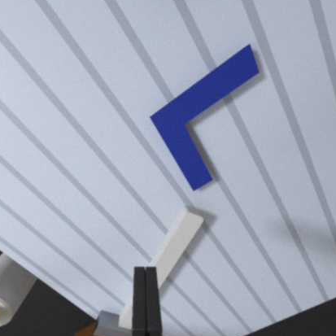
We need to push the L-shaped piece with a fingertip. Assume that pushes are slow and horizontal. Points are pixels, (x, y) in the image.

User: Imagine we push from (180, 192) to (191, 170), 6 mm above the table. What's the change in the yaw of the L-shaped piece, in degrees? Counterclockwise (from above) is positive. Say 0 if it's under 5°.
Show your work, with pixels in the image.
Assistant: In the image, it goes mostly up.
The center of mass is at (195, 123).
The push's line passes right of the center of mass.
Pushing up, right of the center of mass, turns it counterclockwise.
Answer: 13
